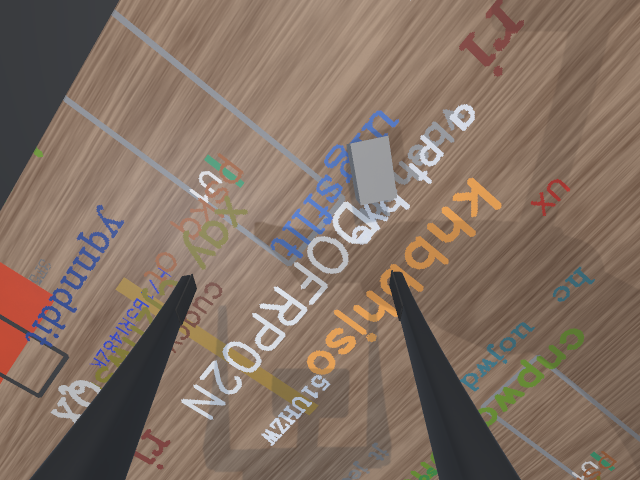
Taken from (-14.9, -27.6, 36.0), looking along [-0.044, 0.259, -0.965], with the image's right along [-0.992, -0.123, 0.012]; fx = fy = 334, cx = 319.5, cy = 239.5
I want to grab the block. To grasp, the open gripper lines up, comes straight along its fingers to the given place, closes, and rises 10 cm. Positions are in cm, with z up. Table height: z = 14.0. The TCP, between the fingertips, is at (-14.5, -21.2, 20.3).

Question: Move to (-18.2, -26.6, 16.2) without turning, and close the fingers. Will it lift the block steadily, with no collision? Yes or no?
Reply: Yes

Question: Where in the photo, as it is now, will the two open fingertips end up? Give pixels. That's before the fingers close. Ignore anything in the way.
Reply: (286, 176) and (454, 173)

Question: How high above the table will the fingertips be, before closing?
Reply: 2.2 cm

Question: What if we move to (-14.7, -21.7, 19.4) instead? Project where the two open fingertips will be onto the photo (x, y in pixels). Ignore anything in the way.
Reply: (204, 266) and (391, 263)

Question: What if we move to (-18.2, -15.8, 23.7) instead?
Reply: (247, 430) and (465, 425)

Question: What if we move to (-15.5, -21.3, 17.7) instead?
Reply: (228, 265) and (397, 262)

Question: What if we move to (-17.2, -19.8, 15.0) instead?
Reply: (262, 274) and (409, 271)
